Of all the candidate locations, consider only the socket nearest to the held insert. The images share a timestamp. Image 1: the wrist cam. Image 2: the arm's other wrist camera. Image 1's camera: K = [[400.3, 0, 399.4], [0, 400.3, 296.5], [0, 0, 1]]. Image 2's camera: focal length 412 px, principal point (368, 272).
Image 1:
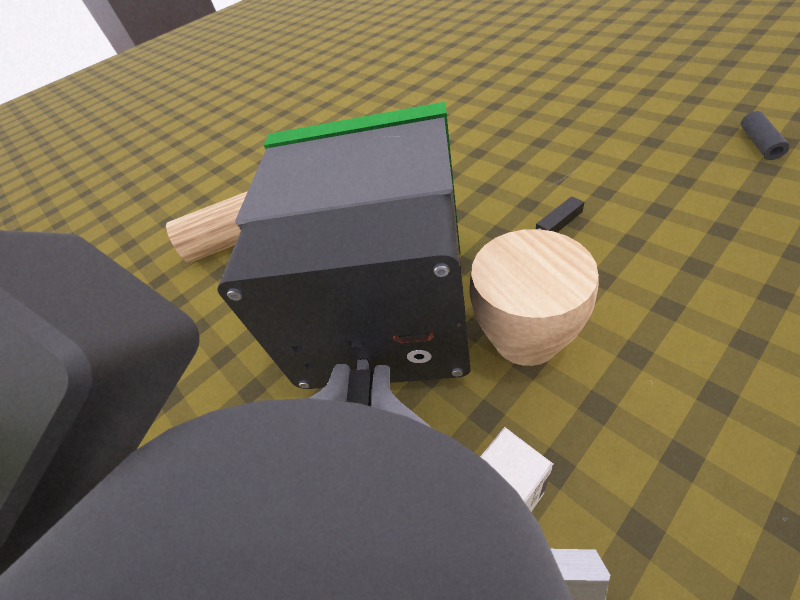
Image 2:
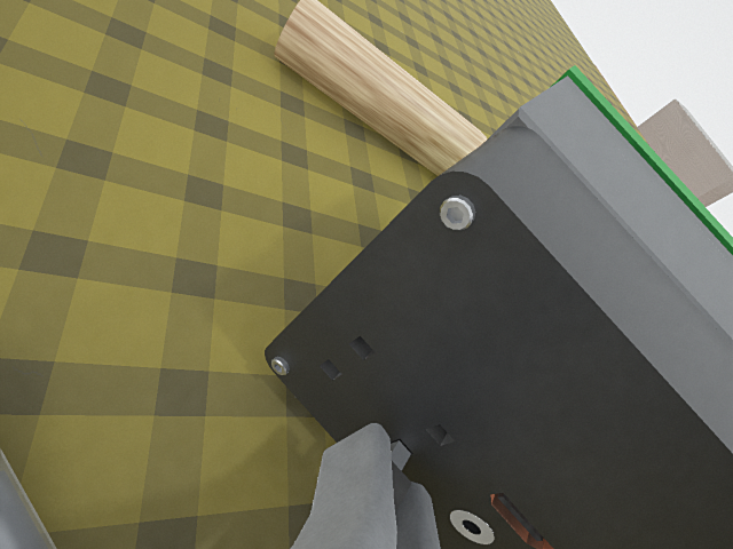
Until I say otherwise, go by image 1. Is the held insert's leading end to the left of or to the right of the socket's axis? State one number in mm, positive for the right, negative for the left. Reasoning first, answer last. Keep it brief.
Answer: Tip at (363, 361), socket at (363, 361)
Gap along the axis ≈ 0.2 mm
Pushed straight in, it lands at (363, 361)
Its miss has a component of 0.1 px to the left
Scale that way ≈ 2.53 px/mm
Offset = 0.1 / 2.53 = 0.0 mm
Answer: 0.0

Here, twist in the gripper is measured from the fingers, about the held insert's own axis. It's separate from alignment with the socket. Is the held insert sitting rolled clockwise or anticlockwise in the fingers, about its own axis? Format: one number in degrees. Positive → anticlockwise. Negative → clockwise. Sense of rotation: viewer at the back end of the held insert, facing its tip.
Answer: 12

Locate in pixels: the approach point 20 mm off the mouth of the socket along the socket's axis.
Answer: (359, 409)

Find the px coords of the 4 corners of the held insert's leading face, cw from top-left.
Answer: (357, 359), (366, 359), (369, 363), (360, 364)

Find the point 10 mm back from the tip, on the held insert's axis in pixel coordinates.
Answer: (361, 384)

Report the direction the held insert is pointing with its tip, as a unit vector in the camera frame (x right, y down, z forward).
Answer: [0.01, -0.77, 0.64]

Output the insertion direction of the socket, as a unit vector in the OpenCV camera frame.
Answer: [0.01, -0.77, 0.64]

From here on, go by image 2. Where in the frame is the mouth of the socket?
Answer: (400, 448)

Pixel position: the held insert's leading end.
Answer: (400, 448)

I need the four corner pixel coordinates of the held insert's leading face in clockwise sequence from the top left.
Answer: (389, 443), (399, 440), (411, 453), (400, 456)

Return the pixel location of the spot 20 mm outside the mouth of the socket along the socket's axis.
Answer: (348, 535)

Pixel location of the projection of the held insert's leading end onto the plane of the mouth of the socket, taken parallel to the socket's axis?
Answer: (400, 448)
